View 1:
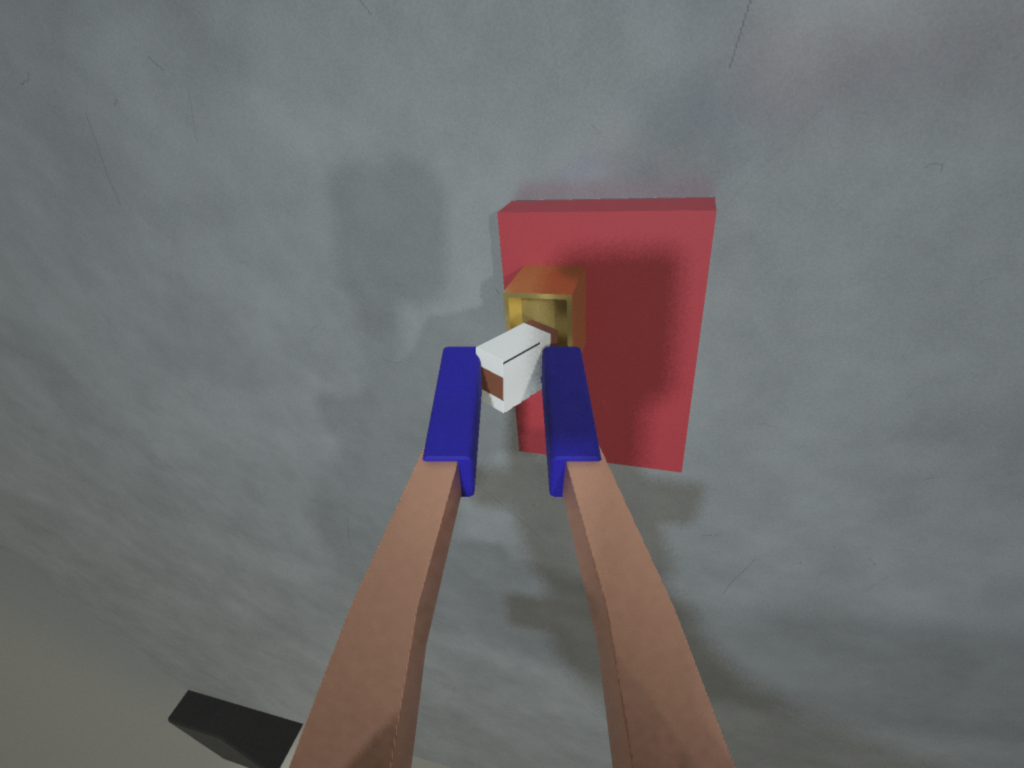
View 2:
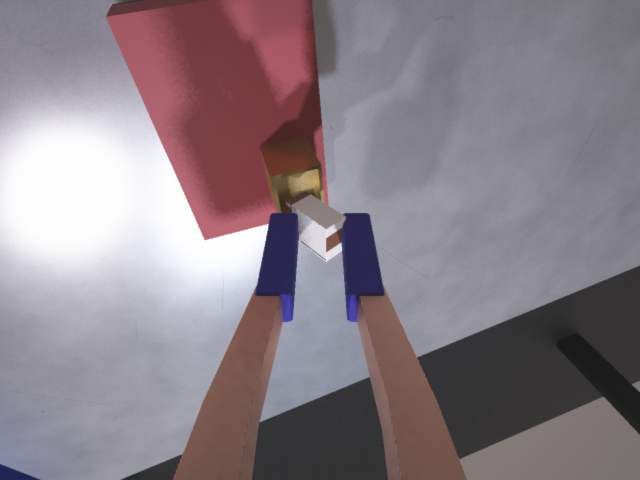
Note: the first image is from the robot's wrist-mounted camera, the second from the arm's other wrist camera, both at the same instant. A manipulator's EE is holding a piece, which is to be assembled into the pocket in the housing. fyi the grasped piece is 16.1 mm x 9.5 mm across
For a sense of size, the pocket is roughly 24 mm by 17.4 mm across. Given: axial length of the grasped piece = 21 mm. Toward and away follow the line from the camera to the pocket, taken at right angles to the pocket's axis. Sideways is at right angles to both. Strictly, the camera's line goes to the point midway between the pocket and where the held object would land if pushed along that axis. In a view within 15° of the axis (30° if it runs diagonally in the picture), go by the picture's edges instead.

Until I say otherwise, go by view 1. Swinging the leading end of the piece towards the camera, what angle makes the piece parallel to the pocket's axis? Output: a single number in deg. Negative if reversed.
-12

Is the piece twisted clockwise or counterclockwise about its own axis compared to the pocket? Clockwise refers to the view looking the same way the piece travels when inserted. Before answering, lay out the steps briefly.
Across its leading end, its midline runs from [542, 373] to [544, 324]
Matched to the pocket, that would run from [544, 374] to [542, 323]
So it's rolled about 5° clockwise
Answer: clockwise

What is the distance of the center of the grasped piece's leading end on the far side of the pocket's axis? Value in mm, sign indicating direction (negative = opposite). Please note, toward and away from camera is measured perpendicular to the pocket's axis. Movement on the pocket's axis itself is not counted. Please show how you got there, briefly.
View 1: leading end at [543, 349], pocket at [538, 335]
View 2: leading end at [296, 212], pocket at [300, 198]
Let g be the gap along the axis, d the offset away from view 1's camera, and s the offset to the right in view 1
s ≈ 3.1 mm
In view 1 it looks 2.8 mm out along the axis: 0.51 g + 0.86 d - 0.02 s = 2.8
In view 2 it looks 4.7 mm out along the axis: 0.63 g - 0.61 d - 0.48 s = 4.7
Solving: g = 8.3 mm, d = -1.6 mm
Answer: -1.6

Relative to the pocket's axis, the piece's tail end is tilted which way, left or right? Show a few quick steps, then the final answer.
Leading end at [543, 349]
20 mm back along its center line: [494, 378]
If it were straight, that would be at [524, 387]
The difference has a component of 31.7 px left
At about 3.91 px/mm, that's 31.7 / 3.91 = 8.1 mm
Its tail end leans asin(8.1 / 20) = 24° that way, so its leading end points right
Answer: left

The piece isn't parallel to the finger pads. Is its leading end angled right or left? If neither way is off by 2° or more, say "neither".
right
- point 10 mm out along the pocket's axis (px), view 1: [530, 351]
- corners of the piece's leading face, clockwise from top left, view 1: [531, 319], [558, 329], [555, 379], [530, 367]
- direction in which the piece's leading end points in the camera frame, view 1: [0.68, -0.41, 0.60]
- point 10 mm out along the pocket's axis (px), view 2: [306, 213]
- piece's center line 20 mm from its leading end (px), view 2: [332, 238]
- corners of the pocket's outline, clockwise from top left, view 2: [274, 179], [318, 168], [322, 214], [284, 225]
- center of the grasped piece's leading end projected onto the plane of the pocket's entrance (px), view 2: [291, 200]
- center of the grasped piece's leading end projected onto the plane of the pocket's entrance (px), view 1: [550, 336]

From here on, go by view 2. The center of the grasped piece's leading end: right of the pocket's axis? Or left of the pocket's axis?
left

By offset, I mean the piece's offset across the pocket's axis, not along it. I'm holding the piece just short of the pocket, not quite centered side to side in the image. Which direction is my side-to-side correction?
Rightward.
